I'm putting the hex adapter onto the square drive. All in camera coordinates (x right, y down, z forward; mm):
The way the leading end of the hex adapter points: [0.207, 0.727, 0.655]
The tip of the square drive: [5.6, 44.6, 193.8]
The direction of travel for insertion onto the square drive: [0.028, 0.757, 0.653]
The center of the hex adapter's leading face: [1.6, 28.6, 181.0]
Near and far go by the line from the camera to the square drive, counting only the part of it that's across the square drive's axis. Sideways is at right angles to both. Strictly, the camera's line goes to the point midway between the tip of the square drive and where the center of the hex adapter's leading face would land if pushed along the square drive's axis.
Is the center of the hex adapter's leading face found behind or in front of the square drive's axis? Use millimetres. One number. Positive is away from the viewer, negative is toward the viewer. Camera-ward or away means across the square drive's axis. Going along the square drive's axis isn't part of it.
0.9
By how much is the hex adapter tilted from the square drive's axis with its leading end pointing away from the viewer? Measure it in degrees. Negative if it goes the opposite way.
1
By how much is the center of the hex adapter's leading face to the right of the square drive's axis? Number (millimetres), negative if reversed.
-3.4
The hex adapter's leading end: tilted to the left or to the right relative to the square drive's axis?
right
